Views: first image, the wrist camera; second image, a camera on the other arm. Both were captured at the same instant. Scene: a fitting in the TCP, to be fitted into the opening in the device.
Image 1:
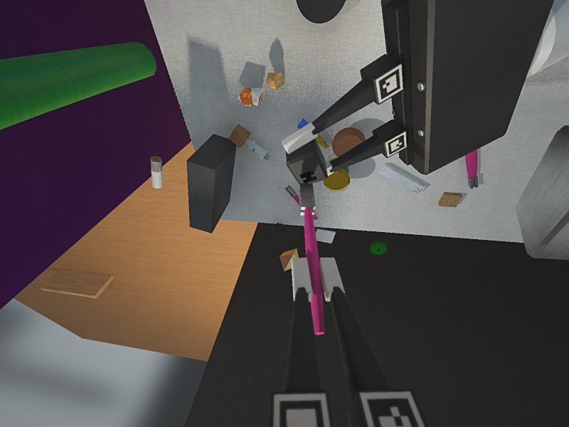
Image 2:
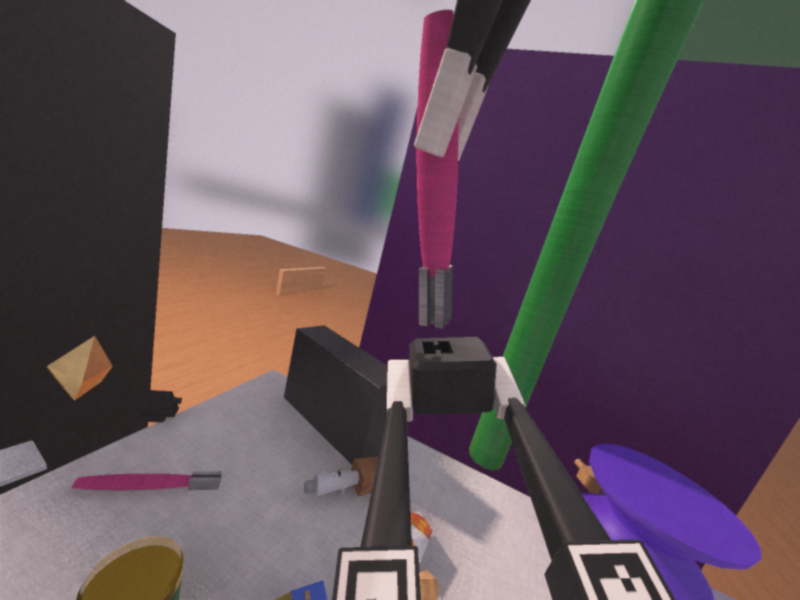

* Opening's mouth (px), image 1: (308, 177)
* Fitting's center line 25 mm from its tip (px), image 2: (436, 255)
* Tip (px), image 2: (435, 322)
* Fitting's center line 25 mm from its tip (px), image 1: (308, 216)
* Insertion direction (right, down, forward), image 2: [0.03, 0.95, 0.30]
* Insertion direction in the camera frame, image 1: [-0.02, -0.81, 0.58]
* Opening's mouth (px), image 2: (437, 347)
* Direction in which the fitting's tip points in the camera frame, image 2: [0.03, 0.95, 0.30]
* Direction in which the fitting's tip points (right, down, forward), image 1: [-0.02, -0.81, 0.58]
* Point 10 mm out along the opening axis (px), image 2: (437, 321)
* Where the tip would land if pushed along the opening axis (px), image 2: (435, 343)
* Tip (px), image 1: (305, 187)
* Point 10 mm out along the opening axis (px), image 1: (309, 187)
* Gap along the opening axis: 8 mm
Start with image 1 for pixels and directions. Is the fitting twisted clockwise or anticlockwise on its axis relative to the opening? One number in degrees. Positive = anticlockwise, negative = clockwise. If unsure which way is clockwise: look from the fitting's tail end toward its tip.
-27
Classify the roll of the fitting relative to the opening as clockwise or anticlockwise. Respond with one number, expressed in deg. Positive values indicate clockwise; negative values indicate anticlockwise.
+27
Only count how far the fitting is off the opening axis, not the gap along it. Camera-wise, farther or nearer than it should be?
Farther
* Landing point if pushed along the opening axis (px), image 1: (304, 178)
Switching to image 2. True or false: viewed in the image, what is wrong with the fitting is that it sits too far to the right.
False
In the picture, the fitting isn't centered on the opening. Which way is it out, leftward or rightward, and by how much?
Leftward, 1 mm
